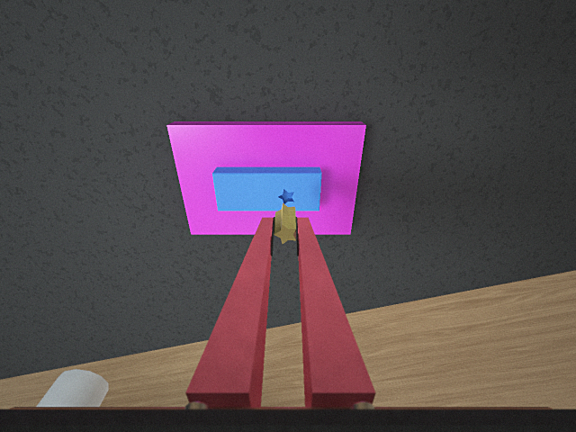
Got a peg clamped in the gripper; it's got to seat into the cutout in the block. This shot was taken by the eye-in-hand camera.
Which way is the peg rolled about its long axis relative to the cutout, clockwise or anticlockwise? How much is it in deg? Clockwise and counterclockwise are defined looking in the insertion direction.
0°

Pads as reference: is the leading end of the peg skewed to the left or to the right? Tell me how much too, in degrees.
0°

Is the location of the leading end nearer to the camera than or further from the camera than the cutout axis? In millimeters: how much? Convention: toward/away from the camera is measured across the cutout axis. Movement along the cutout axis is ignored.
Nearer, 10 mm

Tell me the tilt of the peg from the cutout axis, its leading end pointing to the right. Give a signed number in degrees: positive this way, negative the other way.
0

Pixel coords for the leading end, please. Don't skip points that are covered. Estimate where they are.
(286,212)

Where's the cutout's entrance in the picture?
(286,197)

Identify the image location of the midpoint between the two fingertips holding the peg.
(285,220)

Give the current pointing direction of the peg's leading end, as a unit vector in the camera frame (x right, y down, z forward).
[0.00, -0.49, 0.87]

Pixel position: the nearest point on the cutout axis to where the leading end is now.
(286,224)

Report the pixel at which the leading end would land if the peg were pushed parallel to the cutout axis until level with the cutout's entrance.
(286,186)

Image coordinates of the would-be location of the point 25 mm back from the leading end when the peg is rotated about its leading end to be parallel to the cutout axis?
(286,232)
